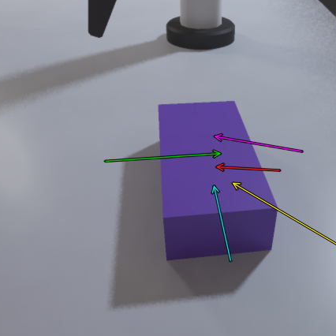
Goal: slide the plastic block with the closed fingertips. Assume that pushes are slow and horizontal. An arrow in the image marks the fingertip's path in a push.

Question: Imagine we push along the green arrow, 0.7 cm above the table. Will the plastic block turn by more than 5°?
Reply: Yes
